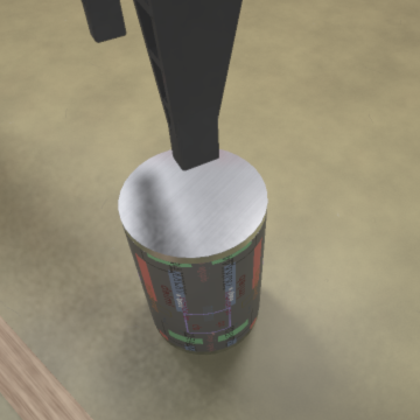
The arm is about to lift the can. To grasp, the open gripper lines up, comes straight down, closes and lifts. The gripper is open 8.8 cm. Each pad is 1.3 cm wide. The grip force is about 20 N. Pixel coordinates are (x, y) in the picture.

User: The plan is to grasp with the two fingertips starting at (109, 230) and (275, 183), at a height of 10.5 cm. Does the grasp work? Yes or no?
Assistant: Yes
